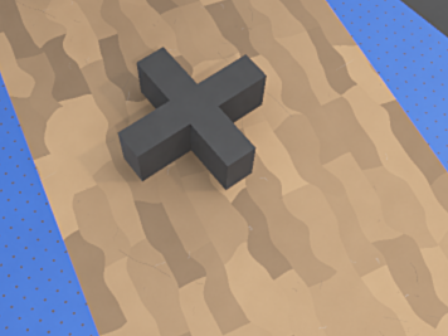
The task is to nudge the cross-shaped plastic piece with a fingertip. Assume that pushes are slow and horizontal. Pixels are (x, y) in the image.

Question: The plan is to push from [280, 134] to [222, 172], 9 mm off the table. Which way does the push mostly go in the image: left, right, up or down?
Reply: left

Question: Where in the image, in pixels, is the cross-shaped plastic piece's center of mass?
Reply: [194, 117]

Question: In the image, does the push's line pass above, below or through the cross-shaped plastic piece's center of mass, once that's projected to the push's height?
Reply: Below it

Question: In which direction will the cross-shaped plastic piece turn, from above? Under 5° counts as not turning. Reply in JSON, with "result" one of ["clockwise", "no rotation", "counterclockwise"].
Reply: {"result": "clockwise"}
